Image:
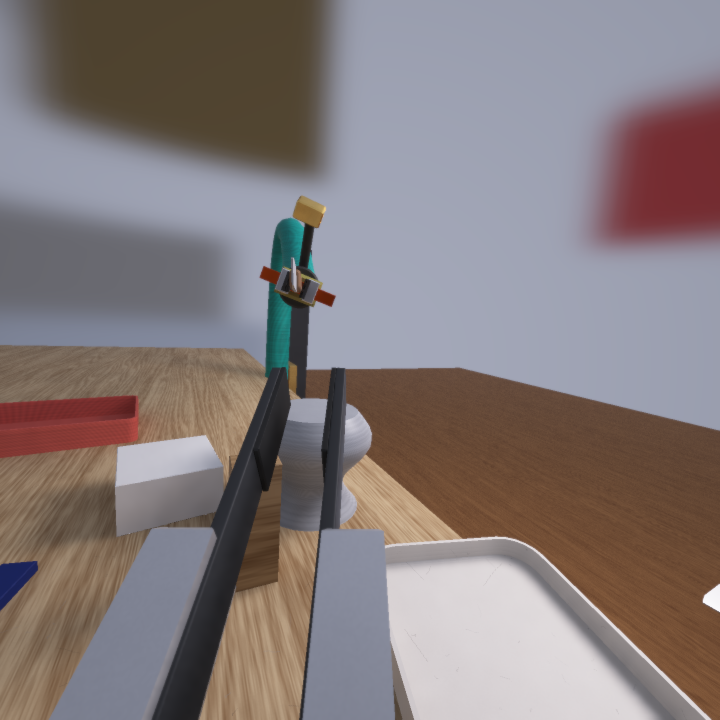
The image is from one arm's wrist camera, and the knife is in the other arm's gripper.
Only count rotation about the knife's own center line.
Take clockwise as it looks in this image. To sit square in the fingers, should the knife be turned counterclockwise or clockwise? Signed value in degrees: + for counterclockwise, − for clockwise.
-22
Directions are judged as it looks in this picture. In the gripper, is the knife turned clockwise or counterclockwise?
counterclockwise
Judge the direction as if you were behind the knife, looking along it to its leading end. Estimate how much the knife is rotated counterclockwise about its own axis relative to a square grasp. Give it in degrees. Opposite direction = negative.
-22
